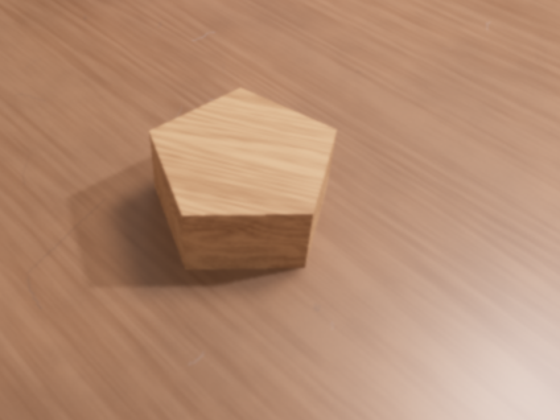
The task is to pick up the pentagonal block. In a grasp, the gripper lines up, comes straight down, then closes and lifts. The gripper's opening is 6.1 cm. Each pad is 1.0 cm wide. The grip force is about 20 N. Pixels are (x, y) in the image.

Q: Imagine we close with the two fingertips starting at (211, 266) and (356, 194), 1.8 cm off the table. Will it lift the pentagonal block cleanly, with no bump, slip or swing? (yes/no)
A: no
